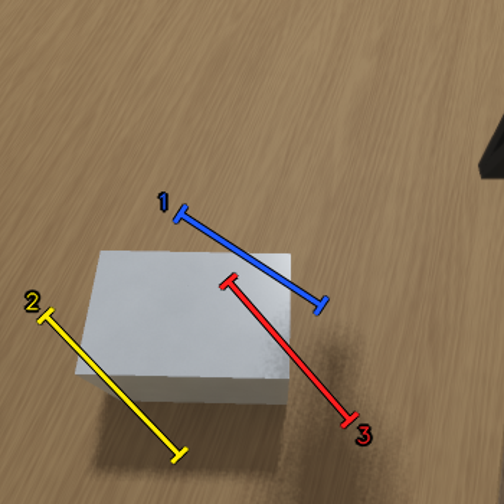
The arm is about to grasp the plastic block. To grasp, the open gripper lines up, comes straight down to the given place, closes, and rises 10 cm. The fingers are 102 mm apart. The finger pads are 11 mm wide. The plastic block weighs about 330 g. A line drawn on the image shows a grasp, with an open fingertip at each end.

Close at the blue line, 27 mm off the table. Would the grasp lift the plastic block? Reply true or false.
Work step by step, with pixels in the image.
Open fingertips: (180, 213) and (321, 305)
Way in: clear.
The fingers overlap it by 38 mm from their tips.
They meet a corner or a slope.
That's too steep for friction to hold.
Answer: false
